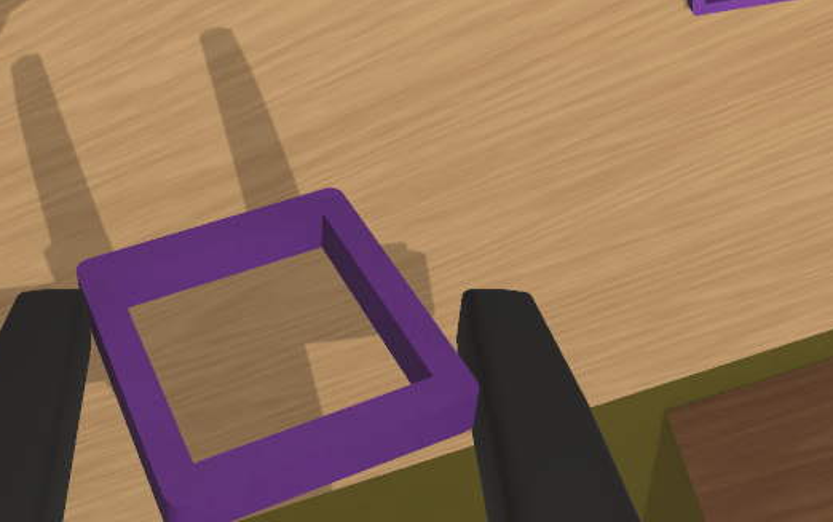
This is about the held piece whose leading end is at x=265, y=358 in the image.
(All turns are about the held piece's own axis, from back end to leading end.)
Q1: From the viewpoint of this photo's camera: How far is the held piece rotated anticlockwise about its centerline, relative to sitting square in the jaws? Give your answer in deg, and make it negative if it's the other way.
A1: 23
